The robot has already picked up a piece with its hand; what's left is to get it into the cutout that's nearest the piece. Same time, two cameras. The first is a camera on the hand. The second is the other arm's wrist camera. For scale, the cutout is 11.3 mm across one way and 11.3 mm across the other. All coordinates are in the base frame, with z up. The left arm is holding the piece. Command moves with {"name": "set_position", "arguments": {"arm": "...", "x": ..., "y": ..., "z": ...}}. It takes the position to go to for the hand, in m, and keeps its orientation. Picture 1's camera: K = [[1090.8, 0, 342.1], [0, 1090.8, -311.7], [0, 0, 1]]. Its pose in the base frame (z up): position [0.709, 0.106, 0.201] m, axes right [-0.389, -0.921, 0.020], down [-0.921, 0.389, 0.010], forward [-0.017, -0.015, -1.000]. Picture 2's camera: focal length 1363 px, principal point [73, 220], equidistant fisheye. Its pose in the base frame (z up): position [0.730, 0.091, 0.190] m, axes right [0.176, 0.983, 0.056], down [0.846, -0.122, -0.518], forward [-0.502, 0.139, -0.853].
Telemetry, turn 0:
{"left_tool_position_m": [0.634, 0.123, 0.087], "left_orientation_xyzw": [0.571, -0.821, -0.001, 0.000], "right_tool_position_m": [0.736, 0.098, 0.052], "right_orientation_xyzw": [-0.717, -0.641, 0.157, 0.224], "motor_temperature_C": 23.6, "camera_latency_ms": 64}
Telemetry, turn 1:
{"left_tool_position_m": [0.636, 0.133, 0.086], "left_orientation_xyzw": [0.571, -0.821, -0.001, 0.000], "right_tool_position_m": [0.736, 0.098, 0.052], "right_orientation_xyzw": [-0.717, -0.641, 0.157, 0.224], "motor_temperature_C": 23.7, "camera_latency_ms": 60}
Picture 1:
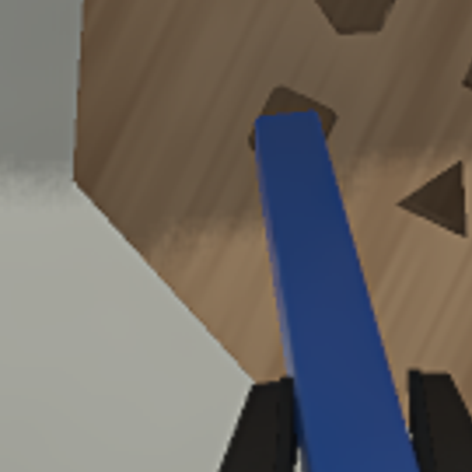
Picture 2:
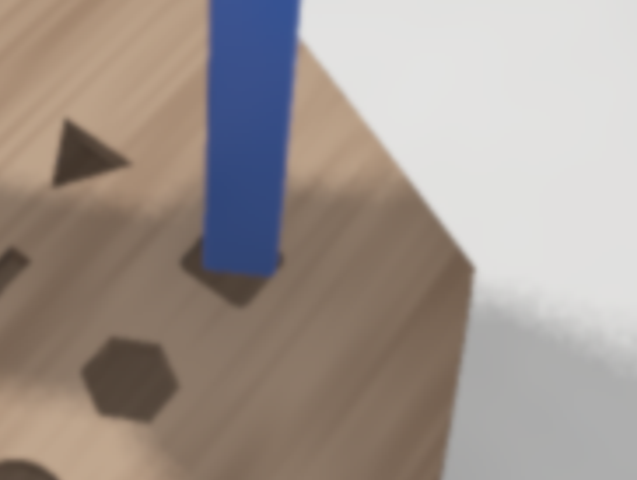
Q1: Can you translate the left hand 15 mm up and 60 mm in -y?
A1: {"name": "set_position", "arguments": {"arm": "left", "x": 0.636, "y": 0.073, "z": 0.101}}
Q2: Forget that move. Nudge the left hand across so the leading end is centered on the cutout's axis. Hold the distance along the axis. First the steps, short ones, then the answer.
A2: Now at [0.636, 0.133, 0.086]
Move by [0.000, -0.001, 0.000]
x: 0.636 + 0.000 = 0.636
y: 0.133 - 0.001 = 0.132
z: 0.086 + 0.000 = 0.086
Answer: {"name": "set_position", "arguments": {"arm": "left", "x": 0.636, "y": 0.132, "z": 0.086}}
